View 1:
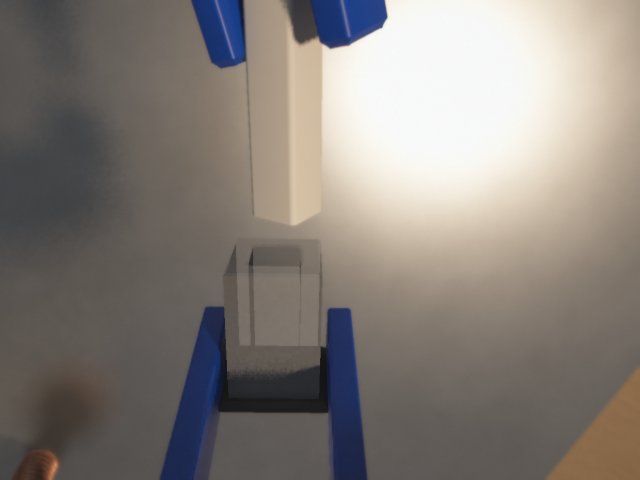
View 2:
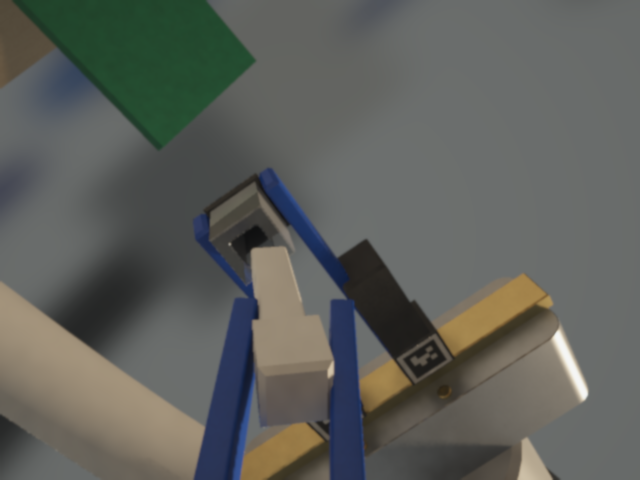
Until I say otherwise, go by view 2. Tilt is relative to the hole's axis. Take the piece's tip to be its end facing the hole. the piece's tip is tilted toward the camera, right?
yes

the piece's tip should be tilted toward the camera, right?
no

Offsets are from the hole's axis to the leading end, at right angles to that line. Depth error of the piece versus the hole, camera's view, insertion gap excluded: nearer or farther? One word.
farther

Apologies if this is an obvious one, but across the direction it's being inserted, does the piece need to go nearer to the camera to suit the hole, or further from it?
nearer

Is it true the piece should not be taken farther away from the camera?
Yes

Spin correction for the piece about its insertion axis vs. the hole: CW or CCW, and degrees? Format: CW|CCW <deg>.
CCW 33

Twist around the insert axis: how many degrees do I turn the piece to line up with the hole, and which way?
33°, counterclockwise

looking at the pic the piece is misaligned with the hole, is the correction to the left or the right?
to the left
